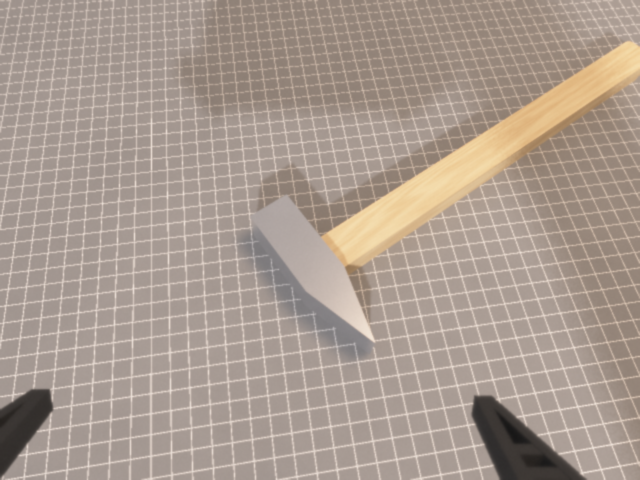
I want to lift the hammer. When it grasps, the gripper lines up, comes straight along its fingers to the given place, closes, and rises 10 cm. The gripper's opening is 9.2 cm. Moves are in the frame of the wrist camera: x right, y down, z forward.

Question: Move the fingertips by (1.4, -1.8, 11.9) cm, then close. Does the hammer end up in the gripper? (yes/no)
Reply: yes
